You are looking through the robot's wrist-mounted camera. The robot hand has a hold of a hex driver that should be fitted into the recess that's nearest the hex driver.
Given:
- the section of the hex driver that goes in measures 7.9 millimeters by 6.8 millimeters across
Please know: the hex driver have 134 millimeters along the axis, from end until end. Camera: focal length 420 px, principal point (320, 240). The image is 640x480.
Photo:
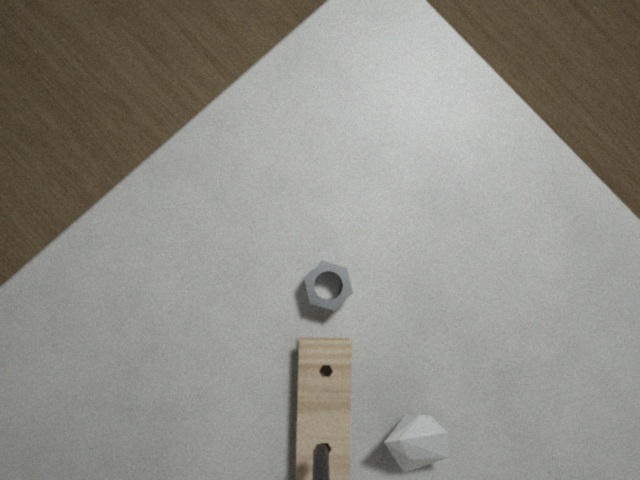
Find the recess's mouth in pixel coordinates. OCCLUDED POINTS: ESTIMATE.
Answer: (324, 449)

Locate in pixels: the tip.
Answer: (320, 450)

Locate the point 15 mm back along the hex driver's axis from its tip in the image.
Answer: (320, 465)

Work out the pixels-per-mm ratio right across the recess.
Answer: 1.8

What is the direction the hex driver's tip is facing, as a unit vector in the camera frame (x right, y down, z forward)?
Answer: [0.00, 0.00, 1.00]

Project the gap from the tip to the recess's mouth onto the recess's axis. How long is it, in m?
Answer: 0.0201 m

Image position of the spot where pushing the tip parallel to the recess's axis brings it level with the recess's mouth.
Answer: (318, 435)

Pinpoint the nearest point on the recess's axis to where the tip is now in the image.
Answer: (326, 465)

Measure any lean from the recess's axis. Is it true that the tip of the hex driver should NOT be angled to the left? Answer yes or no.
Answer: no

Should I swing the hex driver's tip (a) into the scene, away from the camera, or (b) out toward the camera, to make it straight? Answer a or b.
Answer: a

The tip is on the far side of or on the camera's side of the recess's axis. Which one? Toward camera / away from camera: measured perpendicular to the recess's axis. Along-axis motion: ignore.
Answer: camera's side

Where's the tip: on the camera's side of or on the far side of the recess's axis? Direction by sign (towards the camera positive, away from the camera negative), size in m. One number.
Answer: 0.0081
